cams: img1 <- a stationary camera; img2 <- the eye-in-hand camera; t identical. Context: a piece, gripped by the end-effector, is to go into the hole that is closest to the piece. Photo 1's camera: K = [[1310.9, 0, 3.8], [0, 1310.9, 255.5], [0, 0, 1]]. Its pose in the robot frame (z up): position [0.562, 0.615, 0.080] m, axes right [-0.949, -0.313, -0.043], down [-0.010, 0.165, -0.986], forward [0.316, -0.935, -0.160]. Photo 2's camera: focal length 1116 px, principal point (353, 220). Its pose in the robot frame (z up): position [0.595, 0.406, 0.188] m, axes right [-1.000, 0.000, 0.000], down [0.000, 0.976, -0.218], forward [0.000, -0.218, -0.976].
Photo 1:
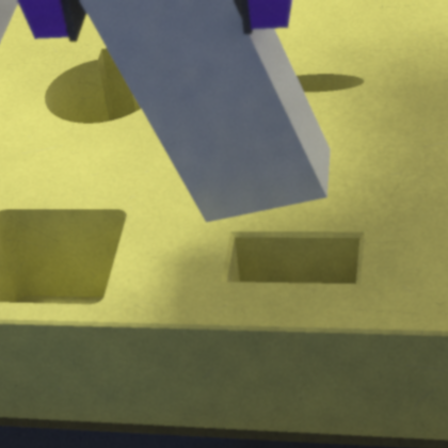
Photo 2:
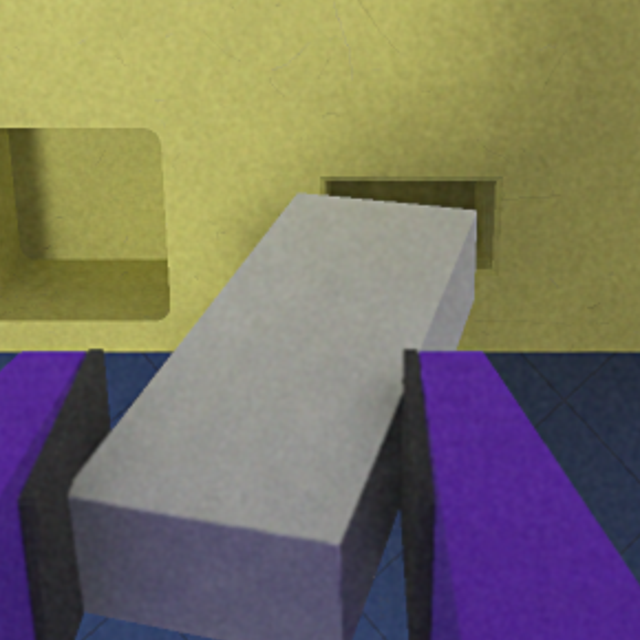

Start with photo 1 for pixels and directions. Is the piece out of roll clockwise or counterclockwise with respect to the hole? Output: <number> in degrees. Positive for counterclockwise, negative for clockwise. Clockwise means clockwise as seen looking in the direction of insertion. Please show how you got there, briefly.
Across its leading end, its midline runs from (209, 199) to (329, 173)
Matched to the hole, that would run from (209, 199) to (329, 173)
So it's rolled about 0°
Answer: 0
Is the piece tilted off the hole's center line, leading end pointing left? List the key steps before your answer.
Leading end at (268, 186)
30 mm back along its center line: (204, 62)
If it were straight, that would be at (254, 43)
The difference has a component of 51.7 px left
At about 6.18 px/mm, that's 51.7 / 6.18 = 8.4 mm
Its back end leans asin(8.4 / 30) = 16° that way, so its leading end points right
Answer: No
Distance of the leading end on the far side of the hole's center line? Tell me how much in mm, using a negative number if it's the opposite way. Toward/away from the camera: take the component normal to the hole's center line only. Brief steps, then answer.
Photo 1: leading end at (268, 186), hole at (293, 256)
Photo 2: leading end at (386, 245), hole at (410, 227)
Let g be the gap along the axis, d the offset away from photo 1's camera, and s the offset to the right in photo 1
s ≈ -3.3 mm
In photo 1 it looks 12.8 mm out along the axis: 0.76 g + 0.65 d + 0.01 s = 12.8
In photo 2 it looks 1.8 mm out along the axis: 0.33 g - 0.94 d + 0.01 s = 1.8
Solving: g = 14.3 mm, d = 3.1 mm
Answer: 3.1
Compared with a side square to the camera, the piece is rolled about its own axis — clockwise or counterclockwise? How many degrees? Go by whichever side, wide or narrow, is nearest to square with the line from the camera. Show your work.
Across its leading end, its midline runs from (209, 199) to (329, 173)
Square to the camera, that would run from (211, 215) to (325, 157)
So it's rolled about 22° clockwise
Answer: Clockwise, 22°
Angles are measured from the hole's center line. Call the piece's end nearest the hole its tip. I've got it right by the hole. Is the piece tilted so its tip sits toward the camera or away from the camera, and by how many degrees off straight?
Tip away from the camera, 4°
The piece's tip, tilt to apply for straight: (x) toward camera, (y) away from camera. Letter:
x
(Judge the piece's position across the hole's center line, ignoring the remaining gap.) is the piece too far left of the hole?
yes
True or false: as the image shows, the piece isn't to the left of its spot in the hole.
False
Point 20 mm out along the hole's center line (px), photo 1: (285, 169)
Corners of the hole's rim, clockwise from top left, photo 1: (234, 234), (359, 234), (356, 280), (226, 278)
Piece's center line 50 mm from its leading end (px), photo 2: (243, 504)
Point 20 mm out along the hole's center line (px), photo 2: (418, 282)
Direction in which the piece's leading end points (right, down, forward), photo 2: [0.27, -0.42, 0.87]
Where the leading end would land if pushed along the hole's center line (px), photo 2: (383, 209)
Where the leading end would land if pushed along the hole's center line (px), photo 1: (273, 247)
